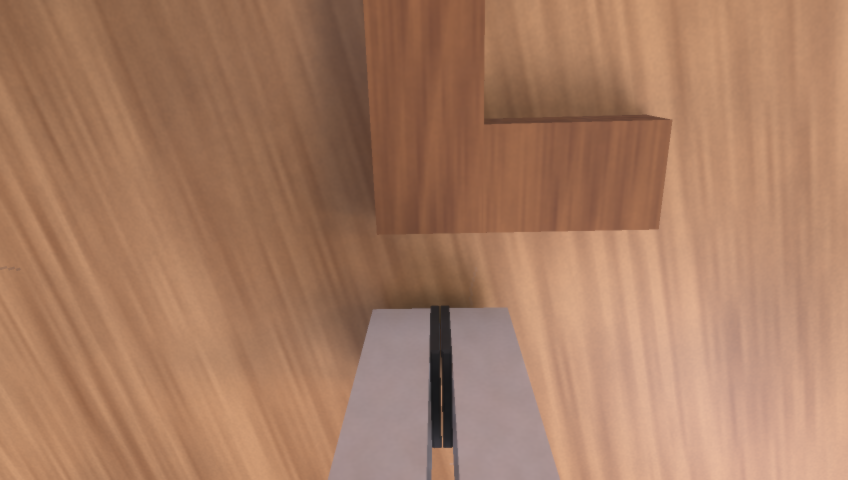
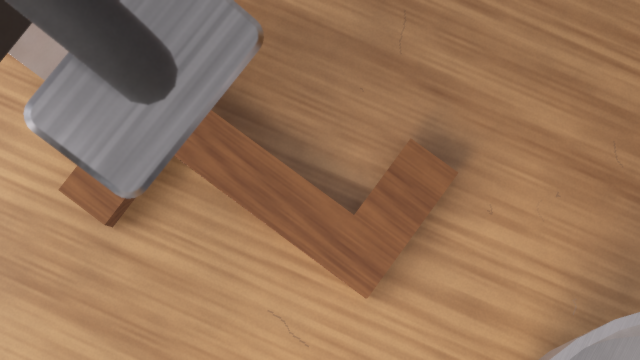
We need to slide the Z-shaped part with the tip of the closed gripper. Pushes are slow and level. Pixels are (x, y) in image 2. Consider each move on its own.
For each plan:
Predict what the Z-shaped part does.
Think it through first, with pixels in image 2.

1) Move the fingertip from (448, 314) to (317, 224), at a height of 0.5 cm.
Center of mass: (259, 183)
The line of the push goes through the center of mass.
That leaves almost no lever to turn it.
Answer: It slides along with almost no turn.

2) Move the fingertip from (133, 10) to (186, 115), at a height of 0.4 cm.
Center of mass: (259, 183)
Looking along the push, its line passes 1.3 cm right of the center of mass.
Pushing on the right turns it counterclockwise.
Answer: It slides, and turns counterclockwise by about 10° (seen from above).

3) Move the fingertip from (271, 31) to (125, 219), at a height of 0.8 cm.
Center of mass: (259, 183)
Looking along the push, its line passes 3.0 cm right of the center of mass.
Pushing on the right turns it counterclockwise.
Answer: It slides, and turns counterclockwise by about 45° (seen from above).
